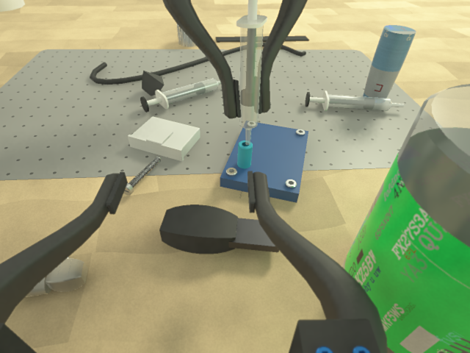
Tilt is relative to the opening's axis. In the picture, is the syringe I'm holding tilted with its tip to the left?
No

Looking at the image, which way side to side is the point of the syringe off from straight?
Right

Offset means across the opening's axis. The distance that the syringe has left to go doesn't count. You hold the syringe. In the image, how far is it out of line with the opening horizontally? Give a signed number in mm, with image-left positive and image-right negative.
-1 mm

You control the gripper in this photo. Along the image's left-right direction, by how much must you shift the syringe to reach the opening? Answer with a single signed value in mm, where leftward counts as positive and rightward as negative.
+1 mm

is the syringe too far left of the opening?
no

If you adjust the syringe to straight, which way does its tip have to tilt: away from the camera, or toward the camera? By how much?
Away from the camera, 3 degrees
